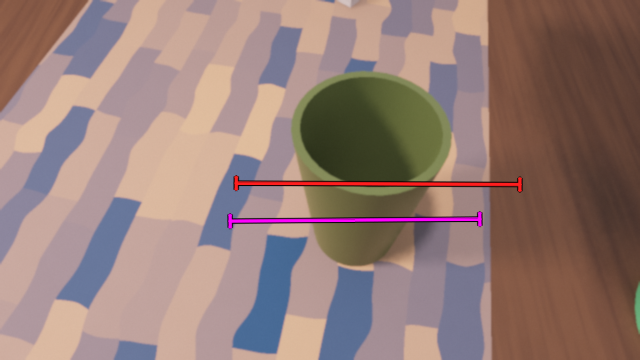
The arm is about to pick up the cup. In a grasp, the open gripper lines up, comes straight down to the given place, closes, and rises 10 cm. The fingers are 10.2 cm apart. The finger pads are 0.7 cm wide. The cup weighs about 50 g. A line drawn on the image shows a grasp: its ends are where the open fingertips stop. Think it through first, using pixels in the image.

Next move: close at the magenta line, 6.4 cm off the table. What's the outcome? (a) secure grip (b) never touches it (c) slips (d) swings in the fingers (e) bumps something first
Open fingertips: (230, 221) and (479, 219)
Way in: clear.
The fingers overlap it by 2.4 cm from their tips.
They meet a corner or a slope.
That's too steep for friction to hold.
Answer: c
